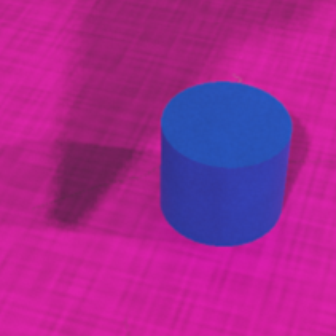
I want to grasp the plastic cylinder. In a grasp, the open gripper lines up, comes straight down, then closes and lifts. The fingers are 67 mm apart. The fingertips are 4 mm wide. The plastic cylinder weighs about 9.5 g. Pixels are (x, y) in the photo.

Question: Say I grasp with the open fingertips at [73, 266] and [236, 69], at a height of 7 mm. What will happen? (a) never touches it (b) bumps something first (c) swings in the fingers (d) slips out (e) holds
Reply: d
